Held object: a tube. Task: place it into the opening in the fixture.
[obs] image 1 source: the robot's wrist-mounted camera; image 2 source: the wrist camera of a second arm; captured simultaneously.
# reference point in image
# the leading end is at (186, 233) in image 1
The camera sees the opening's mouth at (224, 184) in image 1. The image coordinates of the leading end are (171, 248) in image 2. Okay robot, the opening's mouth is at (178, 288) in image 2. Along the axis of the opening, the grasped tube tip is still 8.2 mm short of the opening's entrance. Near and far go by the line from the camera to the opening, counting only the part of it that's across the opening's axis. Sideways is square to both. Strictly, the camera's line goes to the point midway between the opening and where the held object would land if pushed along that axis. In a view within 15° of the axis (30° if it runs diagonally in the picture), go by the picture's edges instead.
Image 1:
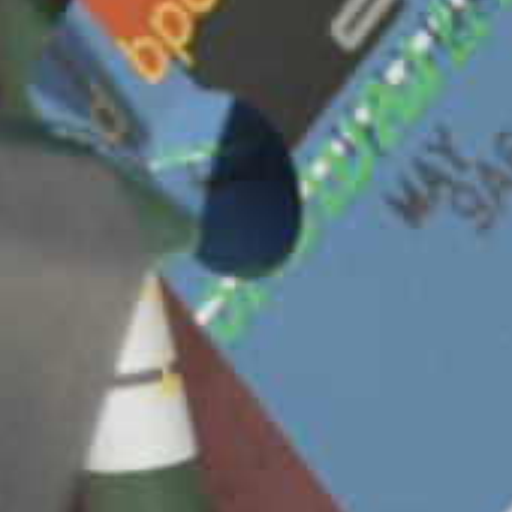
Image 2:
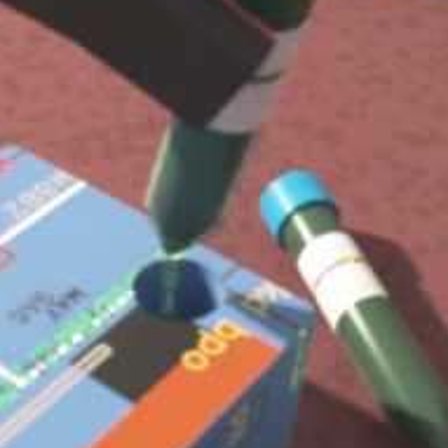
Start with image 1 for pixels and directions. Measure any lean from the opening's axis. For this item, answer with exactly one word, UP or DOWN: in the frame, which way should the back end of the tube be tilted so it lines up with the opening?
DOWN
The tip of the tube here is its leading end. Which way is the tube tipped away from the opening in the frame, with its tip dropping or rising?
dropping
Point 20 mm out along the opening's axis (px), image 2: (184, 213)
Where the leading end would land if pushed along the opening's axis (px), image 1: (239, 220)
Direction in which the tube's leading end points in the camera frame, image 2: [-0.16, 0.60, 0.79]
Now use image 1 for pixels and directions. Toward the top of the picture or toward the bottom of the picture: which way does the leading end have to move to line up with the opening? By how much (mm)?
Up, 3.7 mm
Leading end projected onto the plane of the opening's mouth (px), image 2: (168, 278)
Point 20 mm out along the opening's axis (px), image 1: (90, 214)
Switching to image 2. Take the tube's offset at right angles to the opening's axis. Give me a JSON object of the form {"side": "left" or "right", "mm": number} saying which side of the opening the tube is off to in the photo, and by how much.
{"side": "left", "mm": 2.1}
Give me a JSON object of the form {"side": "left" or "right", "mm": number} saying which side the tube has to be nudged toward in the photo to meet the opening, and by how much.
{"side": "right", "mm": 2.1}
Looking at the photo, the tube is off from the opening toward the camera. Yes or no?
No
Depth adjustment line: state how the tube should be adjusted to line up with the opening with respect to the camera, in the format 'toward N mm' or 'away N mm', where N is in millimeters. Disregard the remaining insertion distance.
toward 3.1 mm
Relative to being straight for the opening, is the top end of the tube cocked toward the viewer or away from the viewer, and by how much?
Toward the viewer, 15°
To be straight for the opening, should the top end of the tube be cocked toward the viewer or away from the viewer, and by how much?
Away from the viewer, 15°
